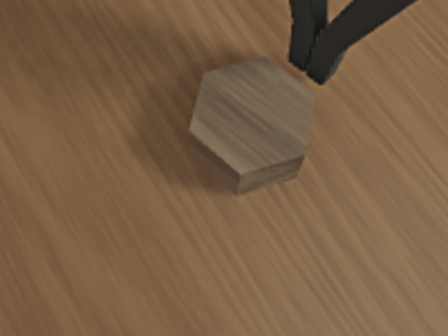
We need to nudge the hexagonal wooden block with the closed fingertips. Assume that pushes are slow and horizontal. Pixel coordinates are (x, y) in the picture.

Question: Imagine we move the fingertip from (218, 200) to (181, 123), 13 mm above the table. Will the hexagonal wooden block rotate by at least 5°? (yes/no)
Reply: yes

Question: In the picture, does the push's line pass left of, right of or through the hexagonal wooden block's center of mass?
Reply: Left of it

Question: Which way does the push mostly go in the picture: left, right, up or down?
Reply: up
